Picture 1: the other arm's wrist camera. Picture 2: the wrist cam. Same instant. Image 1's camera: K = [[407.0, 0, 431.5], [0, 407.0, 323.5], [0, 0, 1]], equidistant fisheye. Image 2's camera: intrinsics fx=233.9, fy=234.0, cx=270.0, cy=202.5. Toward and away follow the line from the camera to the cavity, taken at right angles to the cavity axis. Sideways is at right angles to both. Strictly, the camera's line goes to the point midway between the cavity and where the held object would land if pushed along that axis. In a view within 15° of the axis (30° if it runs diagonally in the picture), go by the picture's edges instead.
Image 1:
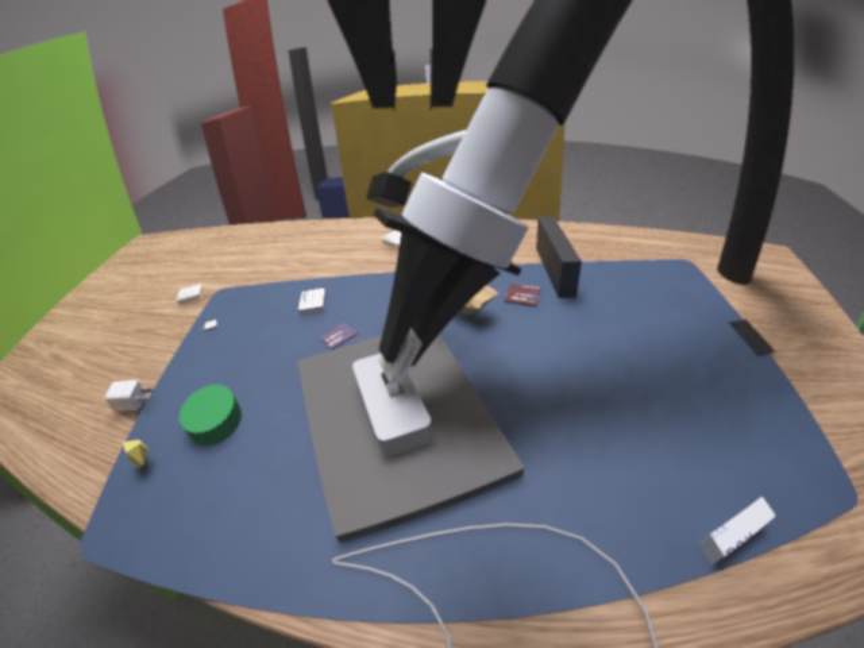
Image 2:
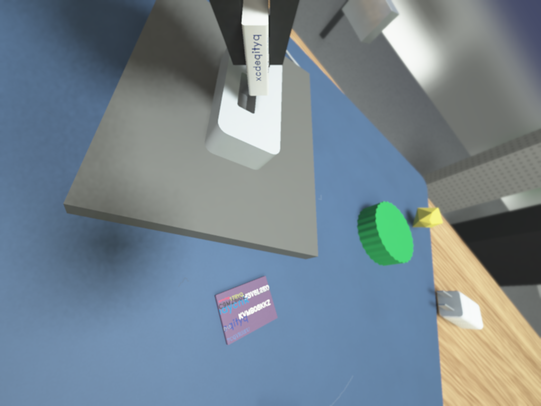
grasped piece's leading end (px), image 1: (389, 371)
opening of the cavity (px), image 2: (247, 92)
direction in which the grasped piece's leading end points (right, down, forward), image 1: [-0.43, 0.83, 0.34]
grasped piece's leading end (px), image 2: (259, 76)
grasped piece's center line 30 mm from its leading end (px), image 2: (256, 16)
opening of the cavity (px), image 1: (391, 383)
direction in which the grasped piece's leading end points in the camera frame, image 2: [0.00, 0.37, 0.93]
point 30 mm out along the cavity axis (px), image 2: (277, 50)
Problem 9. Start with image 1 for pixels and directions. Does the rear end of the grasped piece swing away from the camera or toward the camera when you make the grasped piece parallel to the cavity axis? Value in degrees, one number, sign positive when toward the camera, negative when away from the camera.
9
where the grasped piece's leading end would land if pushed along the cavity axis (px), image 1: (391, 383)
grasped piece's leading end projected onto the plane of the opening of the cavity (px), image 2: (248, 92)
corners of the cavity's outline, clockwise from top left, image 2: (241, 71), (257, 81), (254, 114), (236, 105)
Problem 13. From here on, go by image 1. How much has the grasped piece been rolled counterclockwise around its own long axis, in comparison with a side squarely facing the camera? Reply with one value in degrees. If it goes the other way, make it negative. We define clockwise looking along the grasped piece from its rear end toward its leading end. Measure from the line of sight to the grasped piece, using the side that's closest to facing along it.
35
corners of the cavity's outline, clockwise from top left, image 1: (379, 373), (393, 368), (404, 393), (390, 398)
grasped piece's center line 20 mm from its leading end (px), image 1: (400, 349)
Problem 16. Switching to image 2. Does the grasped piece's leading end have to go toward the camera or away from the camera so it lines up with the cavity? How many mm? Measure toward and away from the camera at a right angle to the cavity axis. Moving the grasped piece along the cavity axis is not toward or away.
toward, 0.3 mm
